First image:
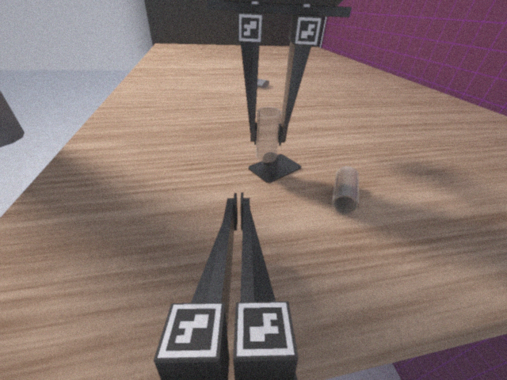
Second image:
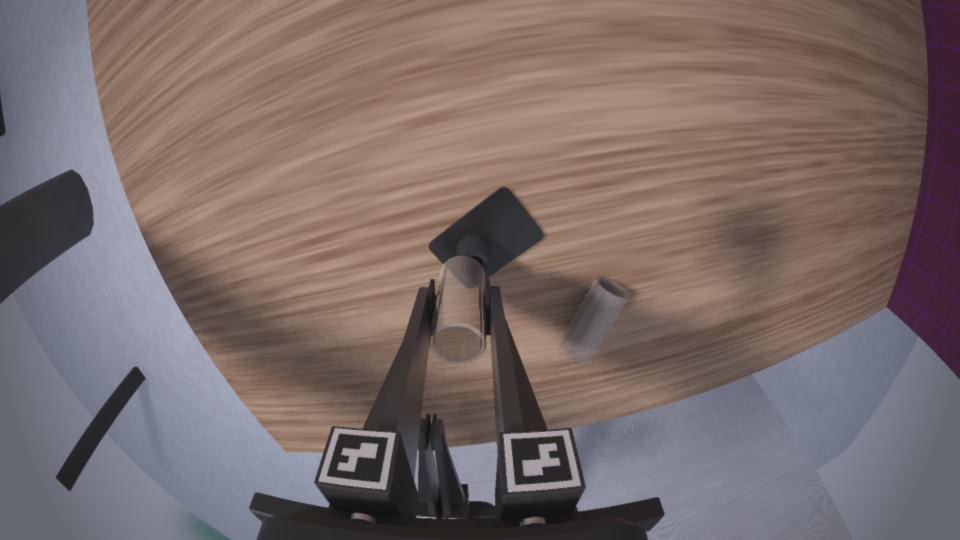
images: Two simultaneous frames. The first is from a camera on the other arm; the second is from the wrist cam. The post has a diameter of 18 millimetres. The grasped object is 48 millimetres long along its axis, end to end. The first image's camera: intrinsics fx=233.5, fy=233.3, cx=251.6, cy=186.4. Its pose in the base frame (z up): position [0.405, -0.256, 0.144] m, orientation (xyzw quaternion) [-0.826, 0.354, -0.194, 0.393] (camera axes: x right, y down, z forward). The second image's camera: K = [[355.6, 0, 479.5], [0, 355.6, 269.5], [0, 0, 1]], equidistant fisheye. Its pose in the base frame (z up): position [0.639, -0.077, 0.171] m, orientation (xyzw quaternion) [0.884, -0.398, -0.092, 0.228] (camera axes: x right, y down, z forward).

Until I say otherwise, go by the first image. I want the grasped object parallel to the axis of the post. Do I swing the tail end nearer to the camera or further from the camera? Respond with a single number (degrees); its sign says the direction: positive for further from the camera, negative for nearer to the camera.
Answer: 4
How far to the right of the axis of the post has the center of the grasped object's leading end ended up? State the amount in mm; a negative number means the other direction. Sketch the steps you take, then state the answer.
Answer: Leading end at (266, 156), post at (271, 155)
Gap along the axis ≈ 1.3 mm
Pushed straight on, it lands at (266, 157)
Its miss has a component of 4.9 px to the left
Scale that way ≈ 0.96 px/mm
Offset = 4.9 / 0.96 = 5.1 mm
So: -5.1
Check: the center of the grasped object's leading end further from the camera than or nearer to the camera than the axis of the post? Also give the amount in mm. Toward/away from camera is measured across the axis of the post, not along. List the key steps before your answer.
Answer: The first image: leading end at (266, 156), post at (271, 155)
The second image: leading end at (462, 274), post at (474, 264)
Let g be the gap along the axis, d the offset away from the first image's camera, and s the offset to the right in the first image
s ≈ -5.1 mm
In the first image it looks -1.7 mm out along the axis: 0.87 g + 0.5 d + 0.01 s = -1.7
In the second image it looks 5.1 mm out along the axis: 0.46 g - 0.88 d + 0.08 s = 5.1
Solving: g = 1.3 mm, d = -5.6 mm
So: nearer, 5.6 mm
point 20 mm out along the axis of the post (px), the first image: (273, 138)
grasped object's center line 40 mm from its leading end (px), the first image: (268, 120)
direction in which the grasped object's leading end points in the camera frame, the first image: [-0.02, 0.75, 0.66]
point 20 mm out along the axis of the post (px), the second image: (474, 285)
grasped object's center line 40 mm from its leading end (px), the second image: (458, 329)
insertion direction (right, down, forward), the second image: [-0.02, -0.48, 0.88]
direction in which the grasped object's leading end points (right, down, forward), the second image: [0.00, -0.53, 0.85]
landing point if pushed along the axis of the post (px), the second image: (462, 273)
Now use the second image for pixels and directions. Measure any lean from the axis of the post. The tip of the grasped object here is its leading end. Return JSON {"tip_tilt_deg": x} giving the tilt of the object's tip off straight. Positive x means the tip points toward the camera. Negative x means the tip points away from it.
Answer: {"tip_tilt_deg": 3}
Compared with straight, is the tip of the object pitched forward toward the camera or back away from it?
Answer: The tip is pitched forward toward the camera.
